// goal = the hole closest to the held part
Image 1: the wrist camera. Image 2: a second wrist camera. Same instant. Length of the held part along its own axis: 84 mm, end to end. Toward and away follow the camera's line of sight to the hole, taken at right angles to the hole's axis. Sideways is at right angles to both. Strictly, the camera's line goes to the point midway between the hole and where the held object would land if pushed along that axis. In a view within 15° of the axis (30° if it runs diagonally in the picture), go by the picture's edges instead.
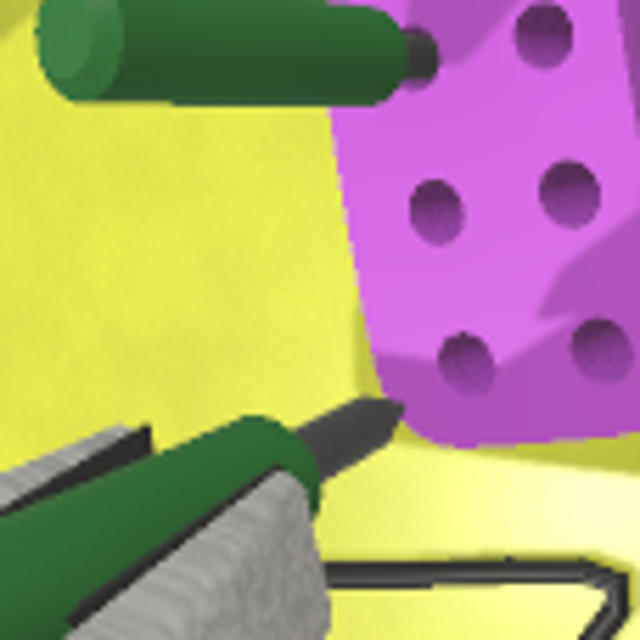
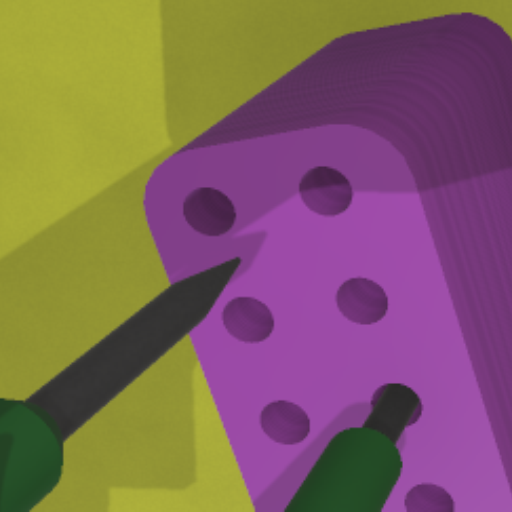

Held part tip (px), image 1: (402, 405)
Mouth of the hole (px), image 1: (466, 365)
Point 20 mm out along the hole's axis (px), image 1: (385, 396)
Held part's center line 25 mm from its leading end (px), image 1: (299, 460)
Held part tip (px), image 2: (238, 260)
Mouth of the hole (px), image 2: (325, 191)
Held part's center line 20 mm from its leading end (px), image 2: (108, 367)
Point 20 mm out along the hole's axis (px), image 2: (245, 272)
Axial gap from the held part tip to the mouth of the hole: 18.9 mm
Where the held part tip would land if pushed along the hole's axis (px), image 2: (315, 185)
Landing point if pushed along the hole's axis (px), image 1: (478, 374)
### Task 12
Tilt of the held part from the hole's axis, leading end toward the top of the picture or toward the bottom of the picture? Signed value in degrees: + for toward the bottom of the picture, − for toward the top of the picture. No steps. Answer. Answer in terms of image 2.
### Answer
4
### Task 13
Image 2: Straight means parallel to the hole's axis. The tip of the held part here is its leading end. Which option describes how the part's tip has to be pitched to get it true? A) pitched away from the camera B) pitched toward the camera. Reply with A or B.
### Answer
A
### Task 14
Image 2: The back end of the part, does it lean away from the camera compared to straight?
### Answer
Yes
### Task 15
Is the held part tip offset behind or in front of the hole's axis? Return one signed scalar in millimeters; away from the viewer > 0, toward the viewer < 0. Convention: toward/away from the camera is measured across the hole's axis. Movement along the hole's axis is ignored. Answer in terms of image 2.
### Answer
0.4
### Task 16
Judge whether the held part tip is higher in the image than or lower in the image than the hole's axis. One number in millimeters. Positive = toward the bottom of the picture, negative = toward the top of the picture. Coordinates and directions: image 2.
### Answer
-1.8
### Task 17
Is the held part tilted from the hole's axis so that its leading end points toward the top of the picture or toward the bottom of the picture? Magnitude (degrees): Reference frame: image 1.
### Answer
3° up
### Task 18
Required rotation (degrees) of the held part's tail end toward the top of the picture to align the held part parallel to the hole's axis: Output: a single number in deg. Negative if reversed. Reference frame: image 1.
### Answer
3
